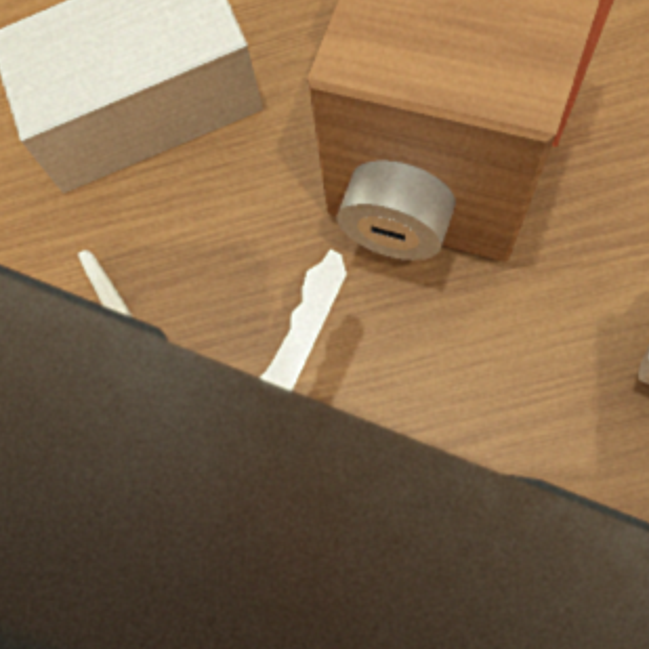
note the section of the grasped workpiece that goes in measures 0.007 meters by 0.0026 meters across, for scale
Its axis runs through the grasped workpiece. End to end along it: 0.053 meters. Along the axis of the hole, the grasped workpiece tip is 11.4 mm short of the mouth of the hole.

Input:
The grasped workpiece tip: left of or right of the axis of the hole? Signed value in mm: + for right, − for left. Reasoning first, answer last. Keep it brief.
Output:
Tip at (334, 254), hole at (388, 233)
Gap along the axis ≈ 11.4 mm
Pushed straight in, it lands at (353, 202)
Its miss has a component of 42.8 px left
Scale that way ≈ 5.05 px/mm
Offset = 42.8 / 5.05 = 8.5 mm
Answer: -8.5

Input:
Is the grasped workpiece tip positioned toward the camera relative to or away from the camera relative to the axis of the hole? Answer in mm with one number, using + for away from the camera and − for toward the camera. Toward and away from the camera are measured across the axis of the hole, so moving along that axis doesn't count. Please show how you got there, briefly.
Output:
Tip at (334, 254), hole at (388, 233)
Gap along the axis ≈ 11.4 mm
Pushed straight in, it lands at (353, 202)
Its miss has a component of 17.9 px toward the camera
Scale that way ≈ 2.24 px/mm
Offset = 17.9 / 2.24 = 8.0 mm
Answer: -8.0

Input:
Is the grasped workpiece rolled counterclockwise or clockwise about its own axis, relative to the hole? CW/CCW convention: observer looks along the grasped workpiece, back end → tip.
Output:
Clockwise

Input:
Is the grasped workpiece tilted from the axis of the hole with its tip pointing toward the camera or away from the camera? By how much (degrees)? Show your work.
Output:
If it were straight, the grasped workpiece would be seen about 68° from end-on
It's seen about 69° from end-on
Its back end leans 69 - 68 = 1° away from the camera, so its tip points toward the camera
Answer: Toward, 1°

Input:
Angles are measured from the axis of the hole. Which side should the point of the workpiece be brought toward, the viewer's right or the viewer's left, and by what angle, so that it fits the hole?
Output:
The viewer's left, 5°

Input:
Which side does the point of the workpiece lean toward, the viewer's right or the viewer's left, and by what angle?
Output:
The viewer's right, 5°

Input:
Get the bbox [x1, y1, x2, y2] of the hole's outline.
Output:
[370, 225, 405, 241]

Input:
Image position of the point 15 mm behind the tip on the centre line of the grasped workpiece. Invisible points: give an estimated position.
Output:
(301, 323)

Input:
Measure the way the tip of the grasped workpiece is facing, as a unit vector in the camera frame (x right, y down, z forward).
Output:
[0.42, -0.89, 0.17]

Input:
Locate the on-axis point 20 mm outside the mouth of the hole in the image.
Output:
(355, 321)

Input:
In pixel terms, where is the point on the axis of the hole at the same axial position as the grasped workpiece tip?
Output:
(369, 283)
